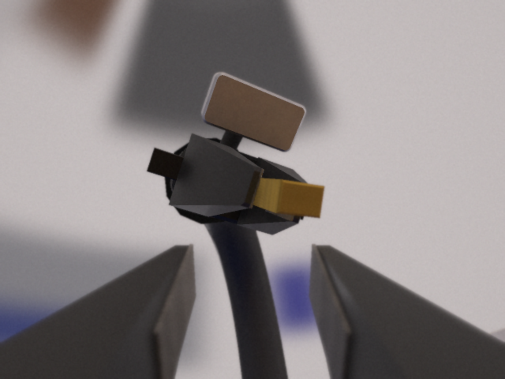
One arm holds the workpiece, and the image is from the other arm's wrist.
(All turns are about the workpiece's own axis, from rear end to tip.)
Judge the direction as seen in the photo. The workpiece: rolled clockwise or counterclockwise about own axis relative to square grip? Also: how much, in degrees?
10° counterclockwise
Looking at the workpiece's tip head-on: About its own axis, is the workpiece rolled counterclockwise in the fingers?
yes
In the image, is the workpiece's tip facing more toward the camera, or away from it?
toward
